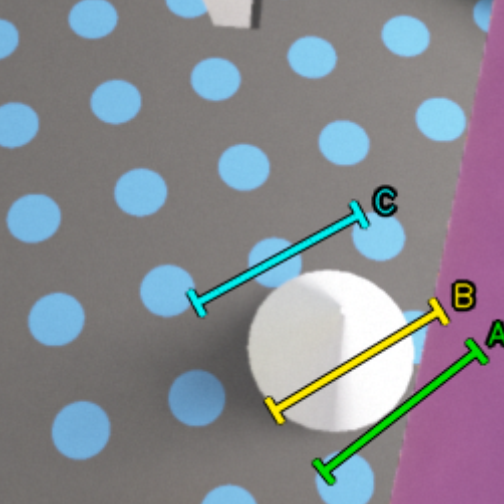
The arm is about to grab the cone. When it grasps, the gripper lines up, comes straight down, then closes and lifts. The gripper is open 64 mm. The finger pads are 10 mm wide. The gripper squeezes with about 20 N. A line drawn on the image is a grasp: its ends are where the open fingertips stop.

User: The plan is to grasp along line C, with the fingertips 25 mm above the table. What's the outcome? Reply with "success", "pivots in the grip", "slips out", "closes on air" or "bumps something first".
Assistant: closes on air
